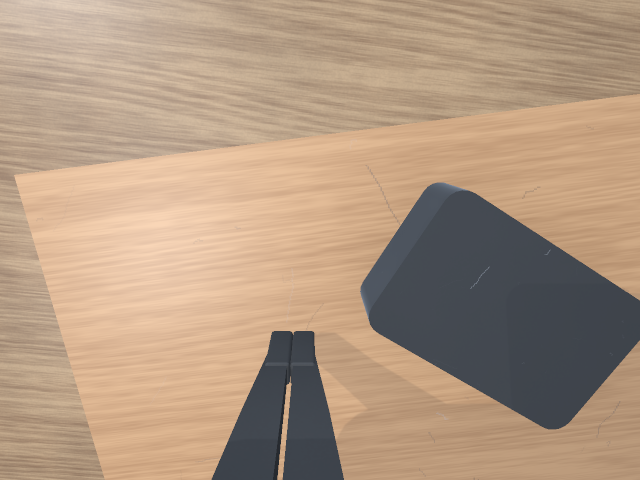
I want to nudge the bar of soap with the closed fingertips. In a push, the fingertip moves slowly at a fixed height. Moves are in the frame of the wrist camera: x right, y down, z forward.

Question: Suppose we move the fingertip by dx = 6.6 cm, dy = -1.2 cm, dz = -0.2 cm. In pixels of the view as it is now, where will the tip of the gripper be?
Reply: (468, 308)

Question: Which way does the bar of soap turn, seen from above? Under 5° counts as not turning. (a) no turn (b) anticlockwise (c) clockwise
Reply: c
